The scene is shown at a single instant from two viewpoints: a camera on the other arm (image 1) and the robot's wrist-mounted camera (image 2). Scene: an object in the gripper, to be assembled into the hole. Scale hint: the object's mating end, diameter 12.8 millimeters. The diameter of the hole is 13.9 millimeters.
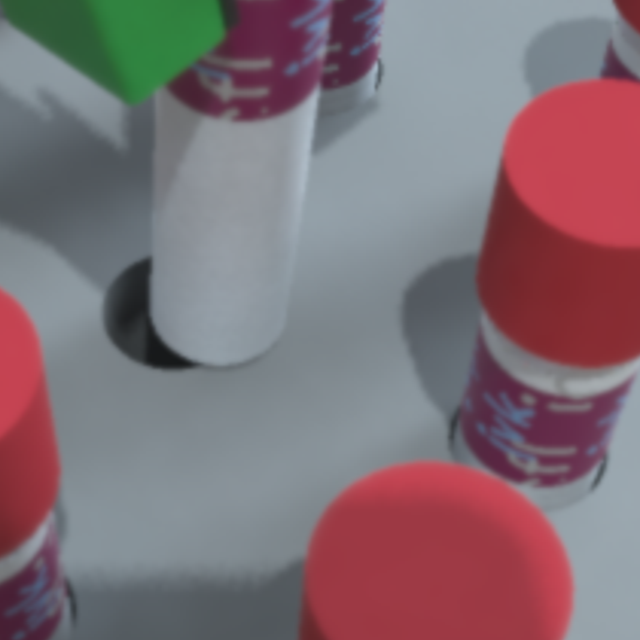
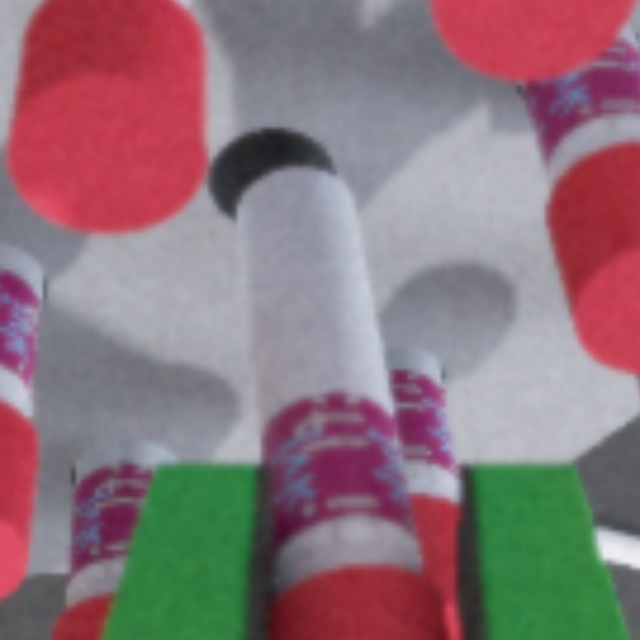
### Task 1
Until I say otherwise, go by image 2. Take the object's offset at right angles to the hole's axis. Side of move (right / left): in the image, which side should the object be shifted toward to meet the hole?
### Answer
Left

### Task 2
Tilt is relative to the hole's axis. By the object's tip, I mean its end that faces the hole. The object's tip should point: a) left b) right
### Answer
b

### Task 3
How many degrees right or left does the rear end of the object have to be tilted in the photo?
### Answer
2° left.

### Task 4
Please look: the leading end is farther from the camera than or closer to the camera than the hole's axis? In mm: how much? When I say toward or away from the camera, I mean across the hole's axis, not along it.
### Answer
4 mm farther

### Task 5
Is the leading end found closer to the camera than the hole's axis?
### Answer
no

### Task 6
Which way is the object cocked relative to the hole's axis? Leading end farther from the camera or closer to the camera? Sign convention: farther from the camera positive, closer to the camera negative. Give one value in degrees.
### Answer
-2

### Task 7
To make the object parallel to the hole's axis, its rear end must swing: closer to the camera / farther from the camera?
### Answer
closer

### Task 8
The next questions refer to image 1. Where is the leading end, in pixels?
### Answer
(217, 315)

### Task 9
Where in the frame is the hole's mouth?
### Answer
(174, 309)

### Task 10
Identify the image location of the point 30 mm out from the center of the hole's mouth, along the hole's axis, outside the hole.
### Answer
(164, 90)

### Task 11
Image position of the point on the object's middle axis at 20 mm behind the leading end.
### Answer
(229, 176)

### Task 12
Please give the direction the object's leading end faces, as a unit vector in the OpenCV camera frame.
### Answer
[0.00, 0.58, 0.82]

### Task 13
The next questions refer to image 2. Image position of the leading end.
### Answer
(294, 207)

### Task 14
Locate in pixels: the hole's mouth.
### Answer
(271, 180)

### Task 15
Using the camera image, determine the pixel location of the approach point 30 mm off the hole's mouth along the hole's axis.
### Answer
(284, 376)

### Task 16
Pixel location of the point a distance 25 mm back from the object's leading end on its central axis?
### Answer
(319, 373)

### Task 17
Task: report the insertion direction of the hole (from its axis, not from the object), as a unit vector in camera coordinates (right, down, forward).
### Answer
[-0.08, -0.61, 0.79]

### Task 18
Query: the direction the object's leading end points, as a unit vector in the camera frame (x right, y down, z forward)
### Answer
[-0.13, -0.63, 0.77]

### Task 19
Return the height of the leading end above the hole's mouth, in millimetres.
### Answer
0

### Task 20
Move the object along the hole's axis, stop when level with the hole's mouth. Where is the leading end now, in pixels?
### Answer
(294, 204)

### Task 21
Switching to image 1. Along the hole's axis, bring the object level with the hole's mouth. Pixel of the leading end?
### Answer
(217, 318)

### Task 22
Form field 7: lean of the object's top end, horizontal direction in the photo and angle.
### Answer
Right, 3°

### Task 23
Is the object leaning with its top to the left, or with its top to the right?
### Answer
Top to the right
